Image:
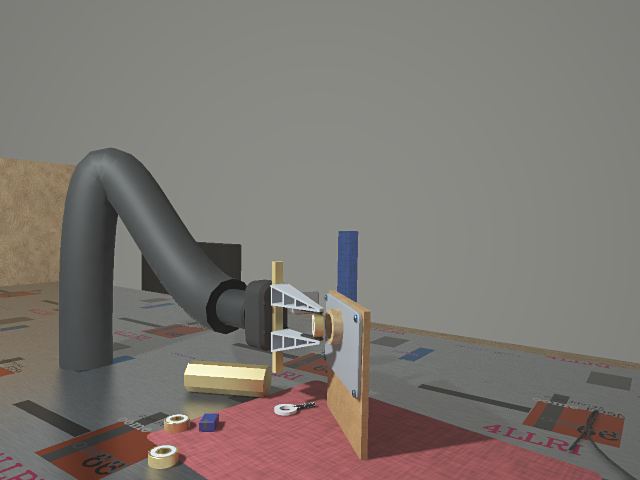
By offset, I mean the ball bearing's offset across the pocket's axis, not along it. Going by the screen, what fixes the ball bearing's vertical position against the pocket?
Bring it lower
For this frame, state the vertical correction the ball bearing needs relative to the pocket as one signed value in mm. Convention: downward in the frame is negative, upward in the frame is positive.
-2 mm
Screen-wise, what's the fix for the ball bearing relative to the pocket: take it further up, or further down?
Take it further down on the screen.
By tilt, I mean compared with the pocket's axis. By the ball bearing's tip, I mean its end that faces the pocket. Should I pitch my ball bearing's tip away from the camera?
Yes.
